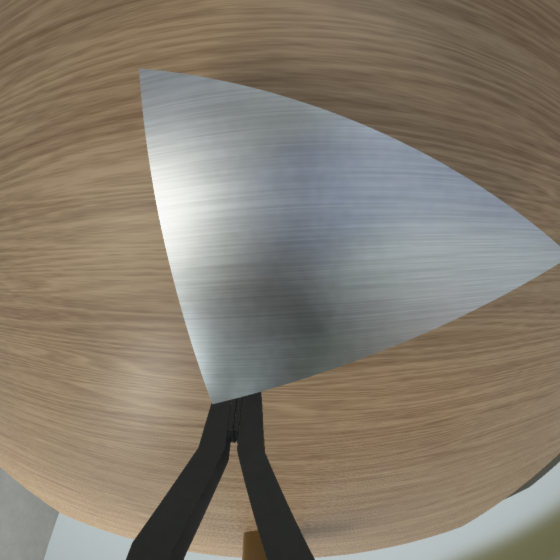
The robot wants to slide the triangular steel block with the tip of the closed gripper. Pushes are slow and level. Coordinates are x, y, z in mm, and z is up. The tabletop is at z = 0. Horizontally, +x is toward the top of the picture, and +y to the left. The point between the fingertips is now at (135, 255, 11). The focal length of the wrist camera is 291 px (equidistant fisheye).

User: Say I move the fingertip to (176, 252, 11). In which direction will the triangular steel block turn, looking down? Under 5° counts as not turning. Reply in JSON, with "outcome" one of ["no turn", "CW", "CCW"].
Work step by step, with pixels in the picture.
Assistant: The push goes from (239, 396) to (238, 307).
In the picture, it goes mostly up.
The center of mass is at (333, 234). Projected to the push's height, it's at (329, 225).
The push's line passes left of the center of mass.
Pushing up, left of the center of mass, turns it clockwise.
Answer: {"outcome": "CW"}

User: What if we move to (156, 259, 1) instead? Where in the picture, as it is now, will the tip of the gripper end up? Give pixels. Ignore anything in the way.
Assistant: (225, 338)
